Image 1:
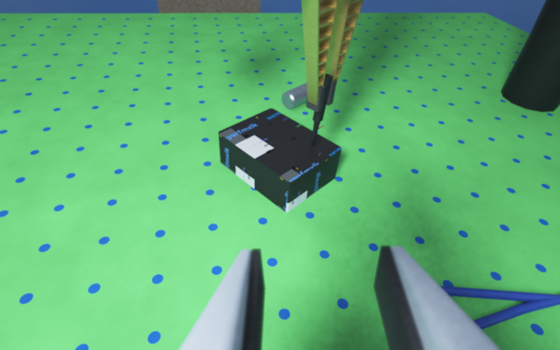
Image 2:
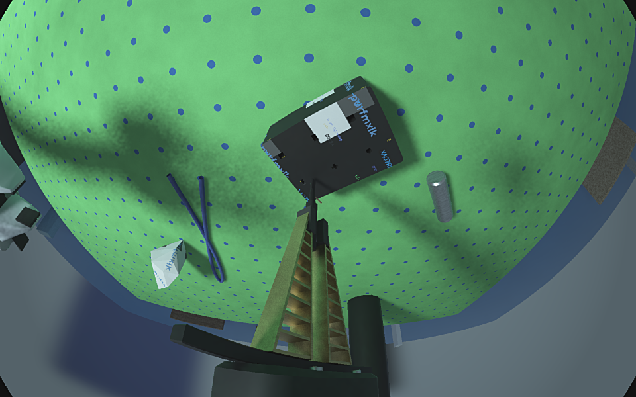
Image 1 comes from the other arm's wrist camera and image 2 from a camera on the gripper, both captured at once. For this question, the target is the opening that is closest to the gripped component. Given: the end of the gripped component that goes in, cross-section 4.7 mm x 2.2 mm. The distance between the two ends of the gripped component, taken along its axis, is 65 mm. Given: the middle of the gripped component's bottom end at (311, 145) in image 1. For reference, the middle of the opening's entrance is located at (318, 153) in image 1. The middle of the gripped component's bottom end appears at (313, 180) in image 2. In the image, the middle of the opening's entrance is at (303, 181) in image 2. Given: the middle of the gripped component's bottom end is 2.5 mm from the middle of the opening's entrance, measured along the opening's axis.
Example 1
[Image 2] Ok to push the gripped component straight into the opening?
No. Swing the gripped component's back end 3° nearer to the camera, pivoting on its tip. Twist it 3° clockwise, as seen from its back end. Shift the gripped component 8 mm to the left and 4 mm further from the camera. Then slide it straight in.
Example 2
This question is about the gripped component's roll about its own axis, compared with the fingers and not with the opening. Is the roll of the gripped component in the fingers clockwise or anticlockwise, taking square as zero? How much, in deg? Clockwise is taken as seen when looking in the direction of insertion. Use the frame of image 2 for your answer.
Can't tell exactly from this view: probably between 22° clockwise and 22° anticlockwise. I'd look again from closer, or from another side.
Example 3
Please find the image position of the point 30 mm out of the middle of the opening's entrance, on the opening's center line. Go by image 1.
(323, 123)
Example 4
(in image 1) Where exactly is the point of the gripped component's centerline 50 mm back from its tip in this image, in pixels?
(323, 94)
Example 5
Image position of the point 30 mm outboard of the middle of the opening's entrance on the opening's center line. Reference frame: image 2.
(300, 207)
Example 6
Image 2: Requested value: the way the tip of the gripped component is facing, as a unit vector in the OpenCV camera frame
[0.02, -0.71, 0.70]
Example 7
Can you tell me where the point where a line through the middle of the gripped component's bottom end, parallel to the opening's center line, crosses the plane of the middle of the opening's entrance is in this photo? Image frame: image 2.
(313, 178)
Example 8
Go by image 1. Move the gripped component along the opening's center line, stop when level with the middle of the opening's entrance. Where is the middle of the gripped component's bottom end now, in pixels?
(311, 148)
